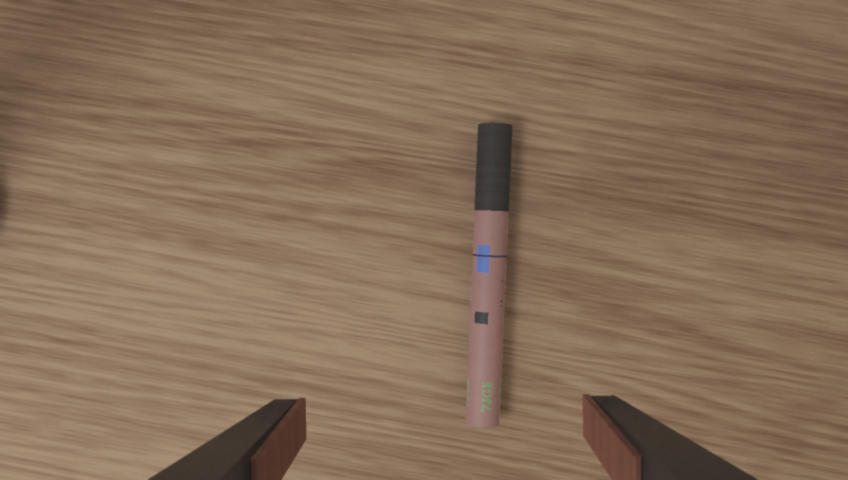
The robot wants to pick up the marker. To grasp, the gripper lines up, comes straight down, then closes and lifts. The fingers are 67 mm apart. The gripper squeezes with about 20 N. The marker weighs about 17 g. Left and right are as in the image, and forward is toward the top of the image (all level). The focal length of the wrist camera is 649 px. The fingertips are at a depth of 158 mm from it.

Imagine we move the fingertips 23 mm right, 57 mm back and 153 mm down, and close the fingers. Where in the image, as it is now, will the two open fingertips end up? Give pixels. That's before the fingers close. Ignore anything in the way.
[421, 439] and [561, 437]

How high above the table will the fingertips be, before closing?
4 mm

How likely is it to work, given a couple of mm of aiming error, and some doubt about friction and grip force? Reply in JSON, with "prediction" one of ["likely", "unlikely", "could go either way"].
{"prediction": "unlikely"}

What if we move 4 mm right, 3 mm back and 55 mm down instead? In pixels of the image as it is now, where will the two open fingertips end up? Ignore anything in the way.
[353, 378] and [558, 375]

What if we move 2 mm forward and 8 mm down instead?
[313, 401] and [575, 398]
